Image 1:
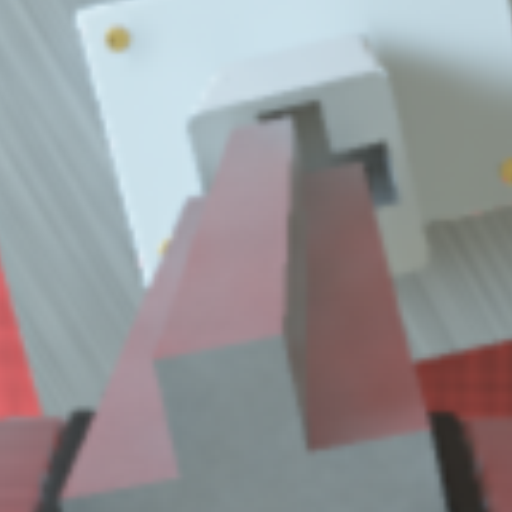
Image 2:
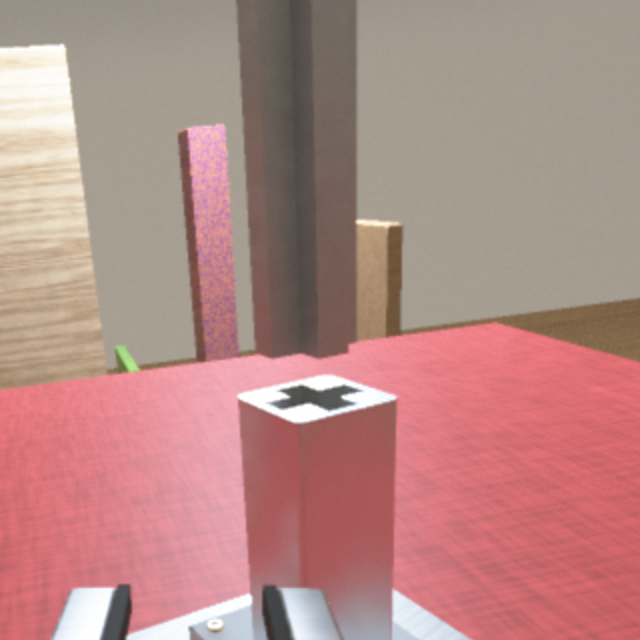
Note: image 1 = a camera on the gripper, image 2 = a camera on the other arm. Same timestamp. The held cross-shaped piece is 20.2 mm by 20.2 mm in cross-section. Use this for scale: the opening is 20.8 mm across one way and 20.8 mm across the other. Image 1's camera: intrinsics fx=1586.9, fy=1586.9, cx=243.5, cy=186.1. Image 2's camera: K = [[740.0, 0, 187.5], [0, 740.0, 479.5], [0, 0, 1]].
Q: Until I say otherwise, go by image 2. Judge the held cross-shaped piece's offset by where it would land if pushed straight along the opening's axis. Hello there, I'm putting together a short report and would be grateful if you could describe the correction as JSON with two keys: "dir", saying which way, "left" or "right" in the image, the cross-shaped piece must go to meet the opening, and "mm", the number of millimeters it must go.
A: {"dir": "right", "mm": 1.5}
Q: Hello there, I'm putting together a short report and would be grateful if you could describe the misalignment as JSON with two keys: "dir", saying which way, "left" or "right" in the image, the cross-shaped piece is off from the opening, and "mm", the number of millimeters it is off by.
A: {"dir": "left", "mm": 1.5}
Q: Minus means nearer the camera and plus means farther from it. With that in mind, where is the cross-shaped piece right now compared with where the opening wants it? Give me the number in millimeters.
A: +2.8 mm
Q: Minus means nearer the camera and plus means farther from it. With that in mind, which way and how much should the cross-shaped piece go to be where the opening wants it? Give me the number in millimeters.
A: -2.8 mm
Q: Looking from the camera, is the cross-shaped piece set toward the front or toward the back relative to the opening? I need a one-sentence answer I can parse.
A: It is set toward the back.
